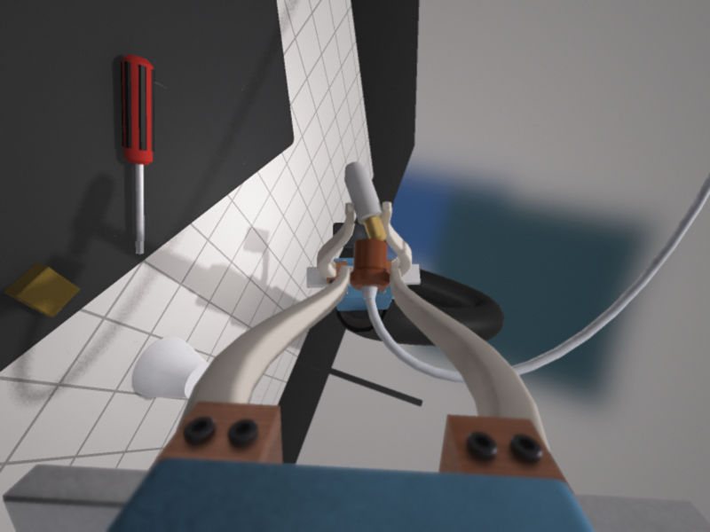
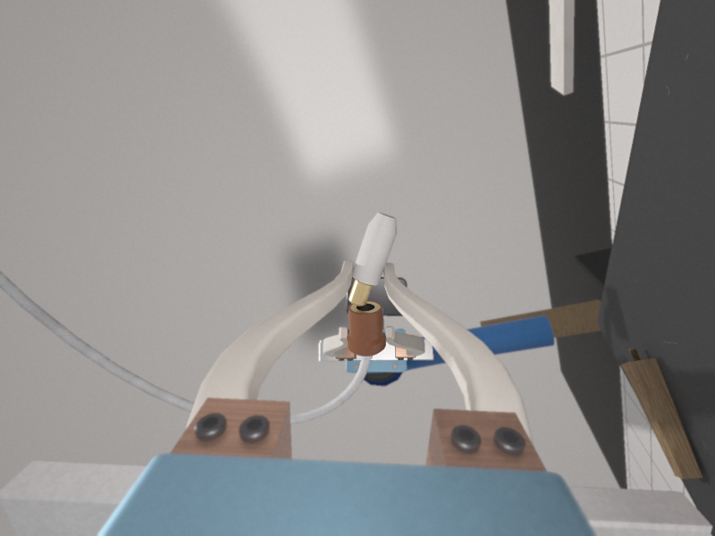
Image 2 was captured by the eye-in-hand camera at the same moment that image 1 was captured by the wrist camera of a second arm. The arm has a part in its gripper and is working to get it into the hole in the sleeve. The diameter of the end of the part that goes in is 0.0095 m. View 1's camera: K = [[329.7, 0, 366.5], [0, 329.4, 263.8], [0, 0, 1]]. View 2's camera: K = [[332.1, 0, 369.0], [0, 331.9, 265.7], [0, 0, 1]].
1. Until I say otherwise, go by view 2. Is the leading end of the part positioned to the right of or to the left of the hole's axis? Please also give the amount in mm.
4.6 mm left
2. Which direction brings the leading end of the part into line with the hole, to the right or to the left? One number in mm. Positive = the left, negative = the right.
-4.6
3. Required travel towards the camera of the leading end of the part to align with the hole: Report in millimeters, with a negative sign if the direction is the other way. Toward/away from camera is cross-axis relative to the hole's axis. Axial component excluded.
-0.2
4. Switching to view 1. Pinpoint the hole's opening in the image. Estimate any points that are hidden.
(370, 244)
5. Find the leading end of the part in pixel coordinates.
(379, 241)
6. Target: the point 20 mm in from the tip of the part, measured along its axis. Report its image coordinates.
(367, 209)
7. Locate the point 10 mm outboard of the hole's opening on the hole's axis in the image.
(371, 227)
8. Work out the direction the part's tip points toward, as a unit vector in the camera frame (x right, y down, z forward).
[0.31, 0.92, -0.23]
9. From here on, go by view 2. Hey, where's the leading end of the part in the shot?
(356, 303)
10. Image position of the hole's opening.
(365, 307)
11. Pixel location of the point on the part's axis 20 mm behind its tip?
(368, 268)
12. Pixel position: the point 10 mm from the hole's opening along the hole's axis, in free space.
(365, 289)
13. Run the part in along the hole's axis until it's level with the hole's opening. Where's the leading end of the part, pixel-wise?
(356, 307)
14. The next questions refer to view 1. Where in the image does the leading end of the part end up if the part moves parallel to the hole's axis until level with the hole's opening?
(379, 245)
